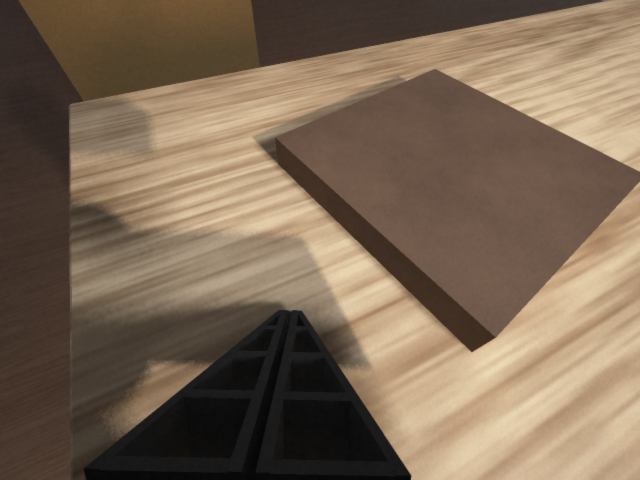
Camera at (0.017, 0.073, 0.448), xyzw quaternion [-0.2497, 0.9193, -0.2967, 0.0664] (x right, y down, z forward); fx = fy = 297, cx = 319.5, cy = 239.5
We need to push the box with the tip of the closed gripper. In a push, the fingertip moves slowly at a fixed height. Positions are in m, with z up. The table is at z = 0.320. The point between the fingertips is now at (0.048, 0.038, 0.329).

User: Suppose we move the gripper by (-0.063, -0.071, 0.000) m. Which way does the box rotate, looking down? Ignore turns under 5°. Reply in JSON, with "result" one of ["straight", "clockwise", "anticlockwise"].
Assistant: {"result": "anticlockwise"}

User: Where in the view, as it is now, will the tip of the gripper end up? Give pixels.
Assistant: (482, 257)

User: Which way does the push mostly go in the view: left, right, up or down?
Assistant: right

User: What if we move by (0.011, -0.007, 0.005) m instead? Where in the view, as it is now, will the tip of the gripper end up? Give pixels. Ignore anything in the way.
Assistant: (277, 284)
